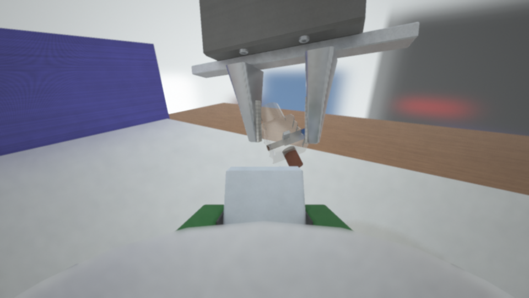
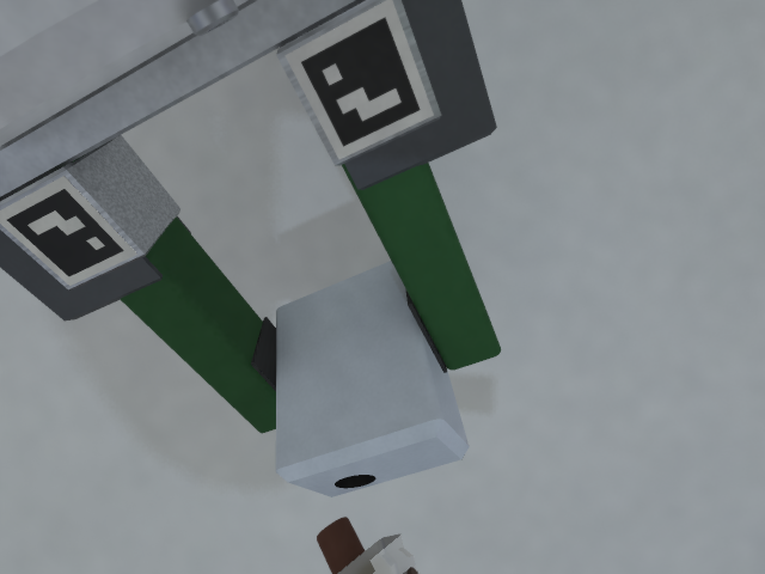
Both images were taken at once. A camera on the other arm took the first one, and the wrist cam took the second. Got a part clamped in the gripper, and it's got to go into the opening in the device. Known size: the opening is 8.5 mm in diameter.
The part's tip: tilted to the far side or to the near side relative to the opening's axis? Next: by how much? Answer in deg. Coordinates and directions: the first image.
6° to the near side
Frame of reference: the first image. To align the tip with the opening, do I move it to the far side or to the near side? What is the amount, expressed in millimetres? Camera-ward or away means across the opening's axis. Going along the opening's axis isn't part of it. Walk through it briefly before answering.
The first image: tip at (297, 167), opening at (276, 170)
The second image: tip at (332, 527), opening at (355, 481)
Let g be the gap along the axis, d the offset away from the first image's camera, and s the offset to the right in the first image
s ≈ 11.3 mm
In the first image it looks 1.8 mm out along the axis: 0.99 g - 0.16 d + 0.01 s = 1.8
In the second image it looks 8.8 mm out along the axis: 0.97 g + 0.25 d + 0.07 s = 8.8
Solving: g = 4.2 mm, d = 15.6 mm
Answer: 15.6 mm to the near side
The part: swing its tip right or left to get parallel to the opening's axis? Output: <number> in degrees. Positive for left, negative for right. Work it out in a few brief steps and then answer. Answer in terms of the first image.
Tip at (297, 167)
30 mm back along its center line: (277, 126)
If it were straight, that would be at (294, 120)
The difference has a component of 17.8 px left
At about 1.56 px/mm, that's 17.8 / 1.56 = 11.4 mm
Its tail end leans asin(11.4 / 30) = 22° that way, so its tip points right
Answer: 22
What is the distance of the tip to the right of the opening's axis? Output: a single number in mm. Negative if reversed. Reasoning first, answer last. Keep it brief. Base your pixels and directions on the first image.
Tip at (297, 167), opening at (276, 170)
Gap along the axis ≈ 4.2 mm
Pushed straight in, it lands at (297, 174)
Its miss has a component of 20.7 px right
Scale that way ≈ 1.83 px/mm
Offset = 20.7 / 1.83 = 11.3 mm
Answer: 11.3
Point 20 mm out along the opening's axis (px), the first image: (275, 133)
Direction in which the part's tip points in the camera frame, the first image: [0.37, 0.84, -0.39]
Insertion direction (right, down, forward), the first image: [0.00, 0.96, -0.27]
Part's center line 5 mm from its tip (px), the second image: (342, 549)
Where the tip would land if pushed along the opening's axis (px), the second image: (330, 507)
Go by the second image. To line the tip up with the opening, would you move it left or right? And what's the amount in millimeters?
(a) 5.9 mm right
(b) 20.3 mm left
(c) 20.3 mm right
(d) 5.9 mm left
a
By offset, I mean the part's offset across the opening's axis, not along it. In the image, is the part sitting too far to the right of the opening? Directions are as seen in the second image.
No
